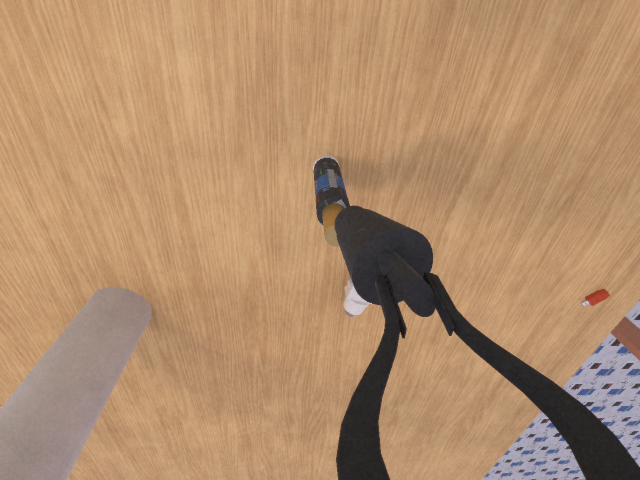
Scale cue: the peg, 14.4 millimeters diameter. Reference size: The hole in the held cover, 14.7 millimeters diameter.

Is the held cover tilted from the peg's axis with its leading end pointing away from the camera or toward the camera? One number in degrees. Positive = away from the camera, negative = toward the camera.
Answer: 6

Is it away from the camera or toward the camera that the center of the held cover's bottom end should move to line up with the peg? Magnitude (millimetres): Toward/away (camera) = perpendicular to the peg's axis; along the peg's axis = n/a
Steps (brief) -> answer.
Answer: Leading end at [352, 223], peg at [337, 235]
Gap along the axis ≈ 3.1 mm
Pushed straight on, it lands at [351, 220]
Its miss has a component of 12.1 px toward the camera
Scale that way ≈ 1.6 px/mm
Offset = 12.1 / 1.6 = 7.6 mm
Final answer: Away, 7.6 mm

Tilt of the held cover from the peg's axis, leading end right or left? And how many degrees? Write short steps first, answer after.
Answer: Leading end at [352, 223]
50 mm back along its center line: [395, 270]
If it were straight, that would be at [369, 290]
The difference has a component of 29.2 px right
At about 2.7 px/mm, that's 29.2 / 2.7 = 10.8 mm
Its back end leans asin(10.8 / 50) = 12° that way, so its leading end points left
Final answer: Left, 12°
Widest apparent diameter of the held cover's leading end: 37 px
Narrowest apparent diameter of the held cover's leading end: 33 px
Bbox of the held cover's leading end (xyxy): [334, 205, 369, 240]
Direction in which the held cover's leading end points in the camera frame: [-0.25, -0.40, 0.88]
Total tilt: 14°
